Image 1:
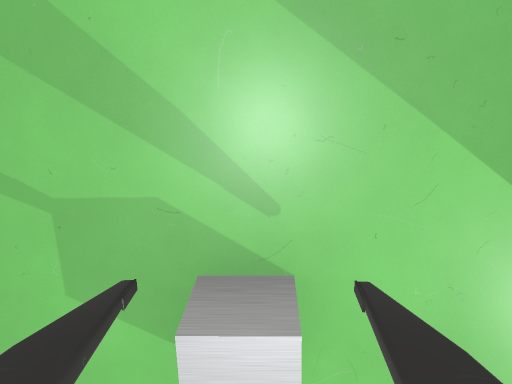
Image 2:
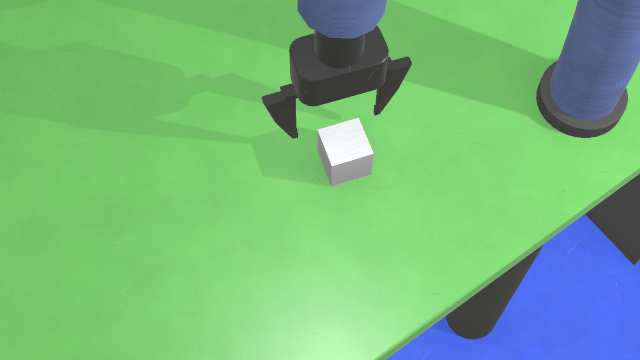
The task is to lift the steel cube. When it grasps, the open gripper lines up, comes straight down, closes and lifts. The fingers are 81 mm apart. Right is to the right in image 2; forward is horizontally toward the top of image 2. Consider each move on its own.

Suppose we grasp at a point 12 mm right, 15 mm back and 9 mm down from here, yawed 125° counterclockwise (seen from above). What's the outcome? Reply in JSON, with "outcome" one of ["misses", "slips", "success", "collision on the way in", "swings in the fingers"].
{"outcome": "slips"}

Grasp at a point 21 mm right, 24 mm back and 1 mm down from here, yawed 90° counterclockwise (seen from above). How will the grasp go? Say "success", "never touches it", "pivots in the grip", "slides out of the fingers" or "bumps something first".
success

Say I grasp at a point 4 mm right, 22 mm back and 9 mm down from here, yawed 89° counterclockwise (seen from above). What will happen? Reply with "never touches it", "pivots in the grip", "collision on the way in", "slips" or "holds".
holds

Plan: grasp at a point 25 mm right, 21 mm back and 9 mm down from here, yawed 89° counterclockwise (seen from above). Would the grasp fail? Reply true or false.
false

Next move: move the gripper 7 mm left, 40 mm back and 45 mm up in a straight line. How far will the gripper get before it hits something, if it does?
All the way

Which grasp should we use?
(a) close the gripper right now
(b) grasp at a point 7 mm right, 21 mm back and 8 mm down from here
(b)

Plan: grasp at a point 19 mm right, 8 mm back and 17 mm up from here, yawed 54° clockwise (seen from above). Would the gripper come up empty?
Yes.

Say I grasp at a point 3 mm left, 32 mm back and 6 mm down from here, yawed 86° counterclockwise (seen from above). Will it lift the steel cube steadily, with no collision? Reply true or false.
true

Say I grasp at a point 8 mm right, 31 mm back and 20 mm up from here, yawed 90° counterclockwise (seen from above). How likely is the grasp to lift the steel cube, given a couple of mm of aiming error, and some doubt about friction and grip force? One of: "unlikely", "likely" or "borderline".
unlikely

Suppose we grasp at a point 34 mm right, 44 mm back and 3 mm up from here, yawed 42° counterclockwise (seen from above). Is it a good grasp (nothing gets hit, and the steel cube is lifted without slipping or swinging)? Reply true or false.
false

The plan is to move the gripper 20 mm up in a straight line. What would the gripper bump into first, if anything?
Nothing

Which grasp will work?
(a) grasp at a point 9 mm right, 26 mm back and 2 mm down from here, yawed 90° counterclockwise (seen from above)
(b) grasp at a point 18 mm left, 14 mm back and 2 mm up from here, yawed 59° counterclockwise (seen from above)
(a)

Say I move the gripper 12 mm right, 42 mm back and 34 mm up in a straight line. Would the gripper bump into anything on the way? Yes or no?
No
